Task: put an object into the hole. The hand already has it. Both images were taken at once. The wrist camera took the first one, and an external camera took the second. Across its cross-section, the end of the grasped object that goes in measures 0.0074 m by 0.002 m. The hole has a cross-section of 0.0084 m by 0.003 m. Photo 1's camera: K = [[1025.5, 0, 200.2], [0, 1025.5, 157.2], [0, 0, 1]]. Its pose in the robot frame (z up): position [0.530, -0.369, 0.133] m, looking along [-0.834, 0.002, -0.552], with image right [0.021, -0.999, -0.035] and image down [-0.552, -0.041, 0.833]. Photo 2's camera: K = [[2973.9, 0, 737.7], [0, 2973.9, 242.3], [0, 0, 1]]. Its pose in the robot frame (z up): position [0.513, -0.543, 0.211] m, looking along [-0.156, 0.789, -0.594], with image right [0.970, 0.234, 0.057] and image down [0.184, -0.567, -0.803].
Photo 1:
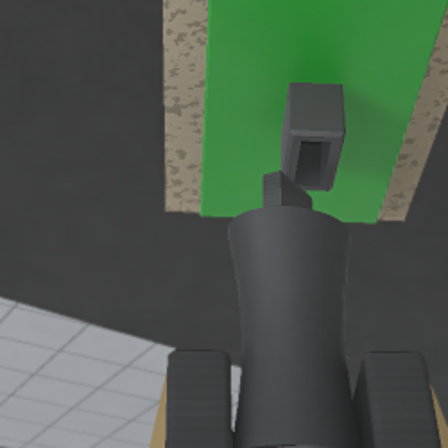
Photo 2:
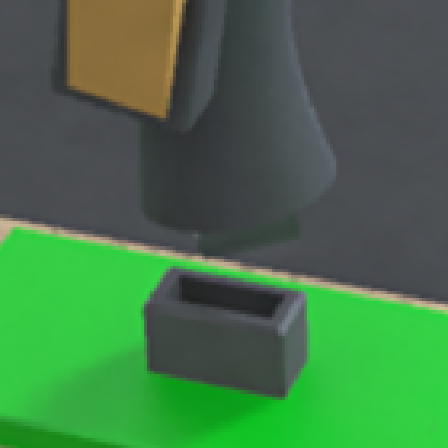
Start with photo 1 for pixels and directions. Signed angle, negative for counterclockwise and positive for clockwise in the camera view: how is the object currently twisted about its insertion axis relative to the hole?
-31°

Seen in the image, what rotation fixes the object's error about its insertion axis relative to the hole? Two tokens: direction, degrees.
clockwise 31

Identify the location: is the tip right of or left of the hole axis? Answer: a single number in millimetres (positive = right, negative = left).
-2

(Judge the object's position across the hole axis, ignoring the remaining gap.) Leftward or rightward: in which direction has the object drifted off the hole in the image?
Leftward

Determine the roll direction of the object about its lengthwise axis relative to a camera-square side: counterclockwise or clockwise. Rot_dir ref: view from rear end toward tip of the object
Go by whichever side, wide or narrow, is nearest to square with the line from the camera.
Counterclockwise

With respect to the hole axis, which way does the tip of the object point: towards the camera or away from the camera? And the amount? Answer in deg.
Towards, 7 degrees

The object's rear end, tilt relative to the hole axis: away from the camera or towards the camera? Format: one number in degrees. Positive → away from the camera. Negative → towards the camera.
7

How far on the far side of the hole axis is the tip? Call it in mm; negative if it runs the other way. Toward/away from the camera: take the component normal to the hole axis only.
-1

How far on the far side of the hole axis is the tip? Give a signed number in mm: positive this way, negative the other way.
-1

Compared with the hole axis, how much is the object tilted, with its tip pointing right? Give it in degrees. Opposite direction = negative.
-1

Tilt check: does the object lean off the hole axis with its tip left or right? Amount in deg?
Left, 1 degree
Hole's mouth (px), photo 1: (311, 164)
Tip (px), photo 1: (287, 185)
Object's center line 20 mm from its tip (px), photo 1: (295, 383)
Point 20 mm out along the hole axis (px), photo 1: (317, 345)
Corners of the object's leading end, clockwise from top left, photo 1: (262, 173), (280, 169), (312, 196), (294, 201)
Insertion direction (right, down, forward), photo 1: [0.04, -0.83, 0.55]
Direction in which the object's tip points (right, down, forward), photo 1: [0.00, -0.89, 0.45]
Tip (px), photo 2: (249, 242)
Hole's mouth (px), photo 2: (224, 296)
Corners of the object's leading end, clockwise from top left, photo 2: (198, 246), (296, 223), (301, 238), (202, 261)
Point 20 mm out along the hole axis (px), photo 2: (211, 70)
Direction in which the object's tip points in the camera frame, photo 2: [0.06, 0.80, 0.60]
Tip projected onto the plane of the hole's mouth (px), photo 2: (251, 278)
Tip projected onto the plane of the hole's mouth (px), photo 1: (287, 157)
